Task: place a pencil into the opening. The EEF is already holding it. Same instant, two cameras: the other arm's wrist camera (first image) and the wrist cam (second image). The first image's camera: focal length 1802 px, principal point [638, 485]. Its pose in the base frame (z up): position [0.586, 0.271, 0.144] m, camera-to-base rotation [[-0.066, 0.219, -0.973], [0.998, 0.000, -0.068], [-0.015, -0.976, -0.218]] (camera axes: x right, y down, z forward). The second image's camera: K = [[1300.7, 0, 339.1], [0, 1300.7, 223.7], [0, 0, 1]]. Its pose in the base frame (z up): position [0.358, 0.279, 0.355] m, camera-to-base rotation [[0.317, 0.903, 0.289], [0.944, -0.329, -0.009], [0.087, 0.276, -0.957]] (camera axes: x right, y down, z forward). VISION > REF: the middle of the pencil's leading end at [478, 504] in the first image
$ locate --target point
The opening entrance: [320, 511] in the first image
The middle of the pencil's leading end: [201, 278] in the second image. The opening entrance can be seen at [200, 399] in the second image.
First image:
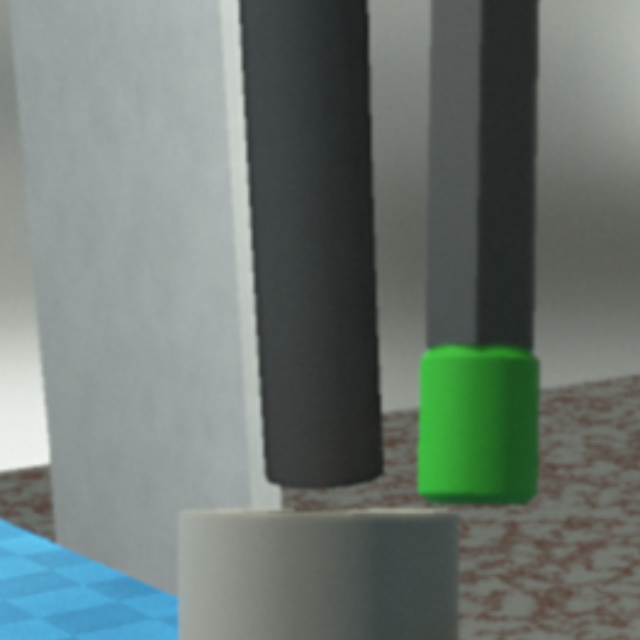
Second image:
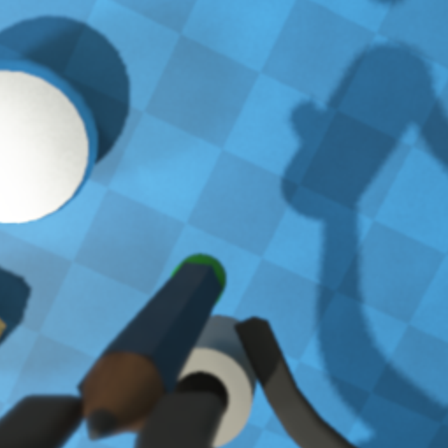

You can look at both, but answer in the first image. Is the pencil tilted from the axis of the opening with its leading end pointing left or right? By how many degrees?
0.9° left
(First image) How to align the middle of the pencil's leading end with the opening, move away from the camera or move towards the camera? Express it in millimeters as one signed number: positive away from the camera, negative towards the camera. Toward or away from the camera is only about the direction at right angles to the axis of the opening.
-21
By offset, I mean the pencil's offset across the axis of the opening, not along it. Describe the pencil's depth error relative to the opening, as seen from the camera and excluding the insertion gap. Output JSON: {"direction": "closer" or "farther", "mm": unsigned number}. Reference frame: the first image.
{"direction": "farther", "mm": 21}
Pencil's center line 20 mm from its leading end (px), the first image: [481, 274]
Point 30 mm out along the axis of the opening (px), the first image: [320, 109]
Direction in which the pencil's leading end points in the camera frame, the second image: [-0.03, -0.07, 1.00]
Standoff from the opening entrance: 0 mm
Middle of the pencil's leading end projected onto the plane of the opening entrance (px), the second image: [201, 278]
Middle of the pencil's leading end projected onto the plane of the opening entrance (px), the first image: [478, 506]
